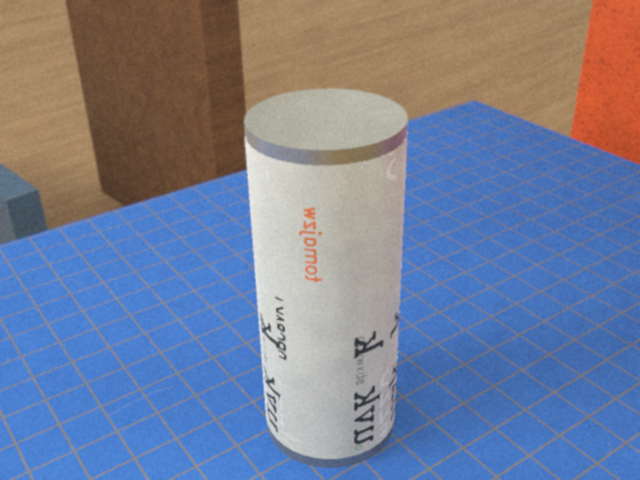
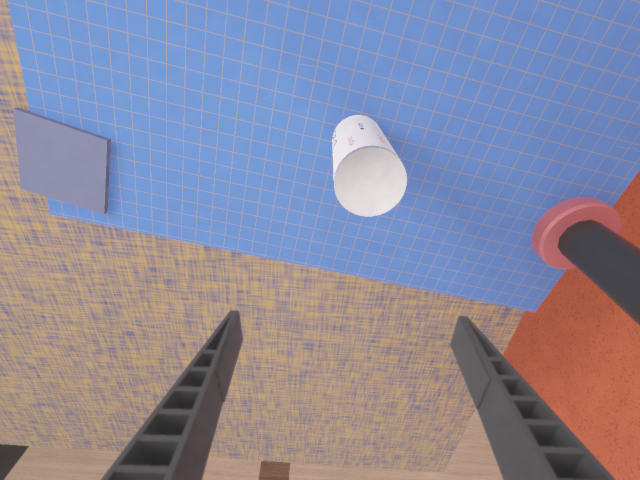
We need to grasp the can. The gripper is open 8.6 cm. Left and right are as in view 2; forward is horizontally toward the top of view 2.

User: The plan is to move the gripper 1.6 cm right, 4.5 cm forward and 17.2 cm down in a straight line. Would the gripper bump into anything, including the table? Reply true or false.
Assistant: false
